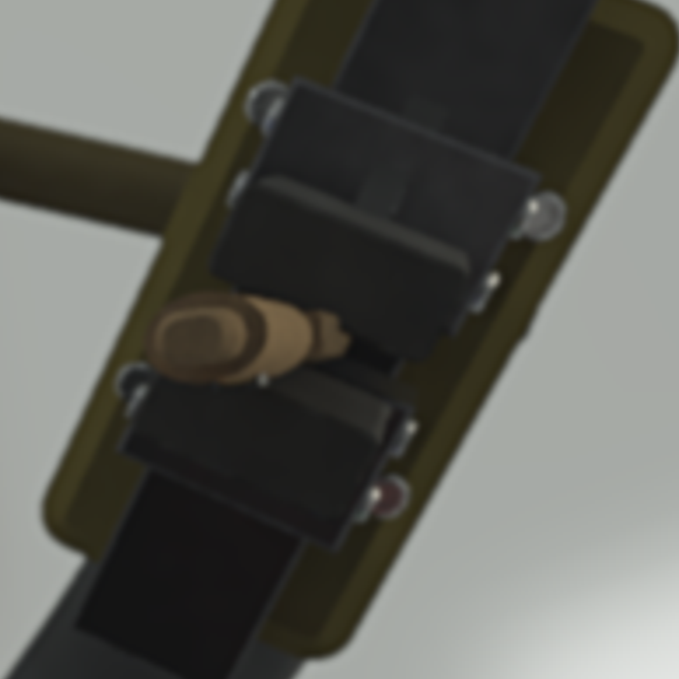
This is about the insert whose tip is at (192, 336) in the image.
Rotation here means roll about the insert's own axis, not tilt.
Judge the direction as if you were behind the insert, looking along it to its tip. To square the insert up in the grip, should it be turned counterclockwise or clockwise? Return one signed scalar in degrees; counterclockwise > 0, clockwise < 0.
31

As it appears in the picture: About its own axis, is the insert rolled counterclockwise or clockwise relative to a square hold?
counterclockwise

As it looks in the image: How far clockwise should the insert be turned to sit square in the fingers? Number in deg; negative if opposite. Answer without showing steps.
31

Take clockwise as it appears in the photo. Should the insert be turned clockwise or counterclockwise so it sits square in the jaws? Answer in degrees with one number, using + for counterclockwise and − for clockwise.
-31
